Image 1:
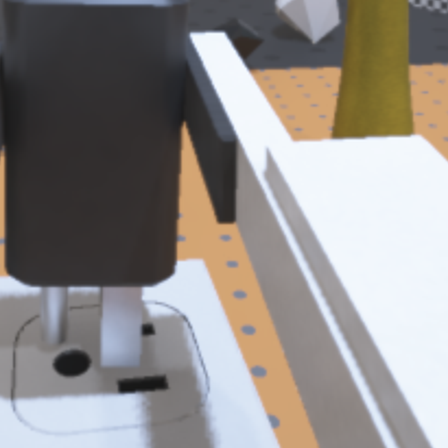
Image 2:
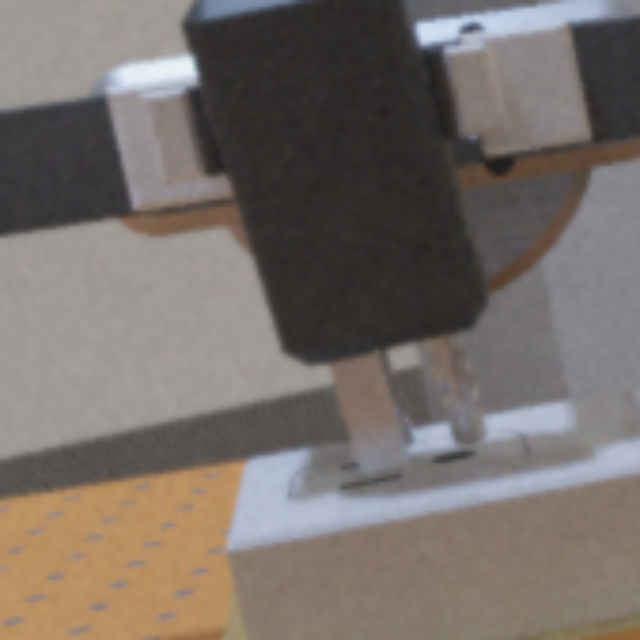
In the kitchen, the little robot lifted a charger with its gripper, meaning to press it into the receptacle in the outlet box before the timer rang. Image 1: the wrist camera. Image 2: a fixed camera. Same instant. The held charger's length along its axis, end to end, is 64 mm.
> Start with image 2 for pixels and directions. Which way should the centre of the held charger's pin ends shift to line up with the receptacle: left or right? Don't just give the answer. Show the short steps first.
Tip at (428, 450), receptacle at (409, 464)
Gap along the axis ≈ 2.0 mm
Pushed straight in, it lands at (431, 465)
Its miss has a component of 21.1 px right
Scale that way ≈ 7.68 px/mm
Offset = 21.1 / 7.68 = 2.7 mm
So: Left

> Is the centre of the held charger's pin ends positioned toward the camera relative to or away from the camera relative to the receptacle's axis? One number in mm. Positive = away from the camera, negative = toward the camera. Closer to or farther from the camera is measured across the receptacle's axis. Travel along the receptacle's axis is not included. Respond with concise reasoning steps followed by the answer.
Image 2: tip at (428, 450), receptacle at (409, 464)
Image 1: tip at (88, 337), receptacle at (107, 359)
Let g be the gap along the axis, d the offset away from image 2's camera, and s the offset to the right in image 2
s ≈ 2.7 mm
In image 2 it looks 1.4 mm out along the axis: 0.98 g + 0.2 d = 1.4
In image 1 it looks 3.4 mm out along the axis: 0.77 g - 0.64 d - 0.05 s = 3.4
Solving: g = 2.1 mm, d = -3.1 mm
So: -3.1

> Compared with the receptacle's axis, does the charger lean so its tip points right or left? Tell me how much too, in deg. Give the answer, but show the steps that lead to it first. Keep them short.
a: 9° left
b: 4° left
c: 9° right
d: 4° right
Tip at (428, 450)
50 mm back along its center line: (319, 85)
If it were straight, that would be at (346, 80)
The difference has a component of 27.3 px left
At about 8.09 px/mm, that's 27.3 / 8.09 = 3.4 mm
Its top leans asin(3.4 / 50) = 4° that way, so its tip points right
So: d
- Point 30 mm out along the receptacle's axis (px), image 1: (98, 195)
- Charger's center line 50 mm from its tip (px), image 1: (93, 58)
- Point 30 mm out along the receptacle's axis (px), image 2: (361, 248)
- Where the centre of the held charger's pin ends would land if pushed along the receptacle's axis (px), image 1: (89, 348)
